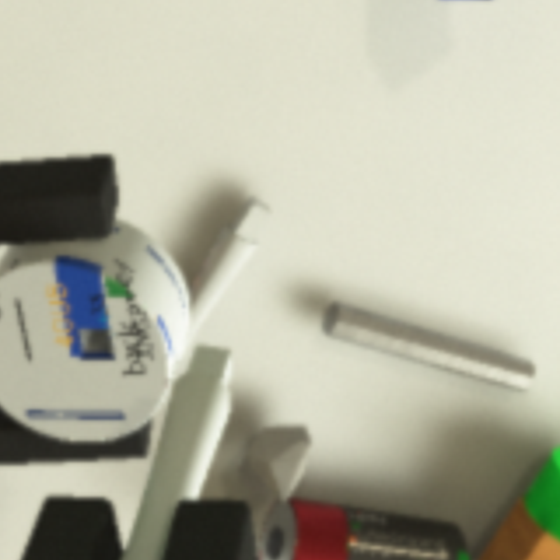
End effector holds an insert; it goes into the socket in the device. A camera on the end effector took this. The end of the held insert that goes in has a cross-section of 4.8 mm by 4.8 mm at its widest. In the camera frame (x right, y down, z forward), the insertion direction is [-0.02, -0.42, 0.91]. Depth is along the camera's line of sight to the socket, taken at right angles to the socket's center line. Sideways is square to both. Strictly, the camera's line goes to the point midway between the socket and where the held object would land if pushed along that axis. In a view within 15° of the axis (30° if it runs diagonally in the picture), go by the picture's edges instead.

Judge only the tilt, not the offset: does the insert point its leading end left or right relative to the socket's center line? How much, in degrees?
right, 1°
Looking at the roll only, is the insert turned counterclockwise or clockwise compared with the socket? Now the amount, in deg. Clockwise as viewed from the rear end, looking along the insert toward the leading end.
Hard to tell from this view: somewhere between 30° clockwise and 1° counterclockwise. I'd look again from closer, or from another side.
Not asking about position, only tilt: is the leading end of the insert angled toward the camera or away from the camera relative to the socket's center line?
toward
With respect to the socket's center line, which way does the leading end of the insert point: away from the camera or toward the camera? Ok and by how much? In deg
toward, 3°
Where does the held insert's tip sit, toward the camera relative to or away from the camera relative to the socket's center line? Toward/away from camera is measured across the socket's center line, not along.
toward
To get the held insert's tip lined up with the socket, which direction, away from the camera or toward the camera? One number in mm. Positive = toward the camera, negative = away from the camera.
-13.0
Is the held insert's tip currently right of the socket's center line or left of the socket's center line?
right
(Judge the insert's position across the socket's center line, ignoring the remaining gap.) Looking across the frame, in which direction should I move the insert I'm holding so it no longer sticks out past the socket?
To the left.
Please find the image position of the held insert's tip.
(213, 360)
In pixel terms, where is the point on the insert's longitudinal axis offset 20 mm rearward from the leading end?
(182, 458)
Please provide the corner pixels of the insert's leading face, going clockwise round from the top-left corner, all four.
(196, 343), (231, 348), (230, 377), (195, 371)
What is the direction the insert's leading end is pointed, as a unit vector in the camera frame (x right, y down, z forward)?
[0.02, -0.46, 0.89]
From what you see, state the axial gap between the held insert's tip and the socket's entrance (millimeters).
11.9 mm
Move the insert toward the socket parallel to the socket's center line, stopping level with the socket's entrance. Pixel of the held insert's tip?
(226, 313)
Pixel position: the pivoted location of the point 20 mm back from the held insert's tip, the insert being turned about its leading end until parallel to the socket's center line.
(188, 452)
